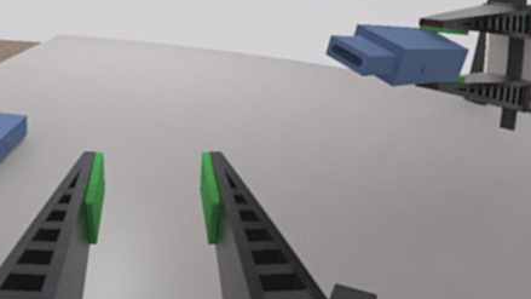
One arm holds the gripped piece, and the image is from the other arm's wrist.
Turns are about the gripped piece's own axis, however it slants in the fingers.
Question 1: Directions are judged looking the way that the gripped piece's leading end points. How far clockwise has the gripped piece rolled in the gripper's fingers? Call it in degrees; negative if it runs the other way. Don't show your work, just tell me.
-18

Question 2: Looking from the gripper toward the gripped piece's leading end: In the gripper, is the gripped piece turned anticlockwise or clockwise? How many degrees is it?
Anticlockwise, 18 degrees

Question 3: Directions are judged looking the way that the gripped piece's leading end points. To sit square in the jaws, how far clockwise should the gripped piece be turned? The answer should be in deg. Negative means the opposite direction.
18
